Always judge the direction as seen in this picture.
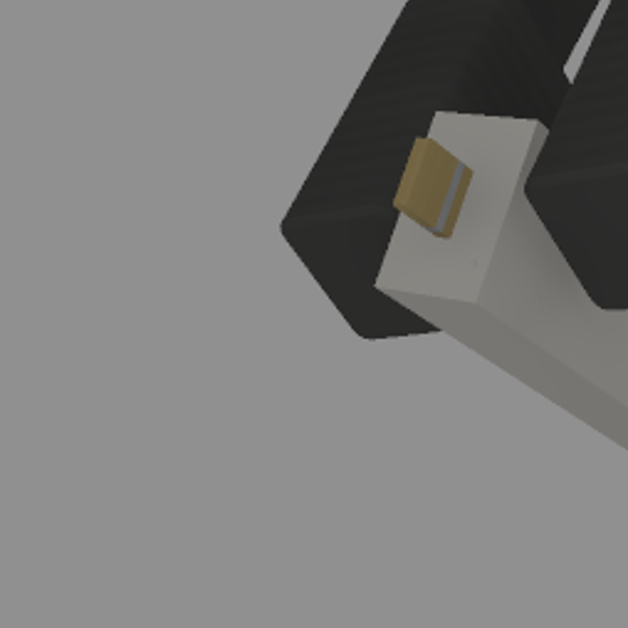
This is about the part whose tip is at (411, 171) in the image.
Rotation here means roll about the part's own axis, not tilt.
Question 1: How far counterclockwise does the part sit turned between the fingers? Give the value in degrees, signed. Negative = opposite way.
-13

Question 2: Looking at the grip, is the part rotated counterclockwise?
no

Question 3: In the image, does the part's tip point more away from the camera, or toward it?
toward
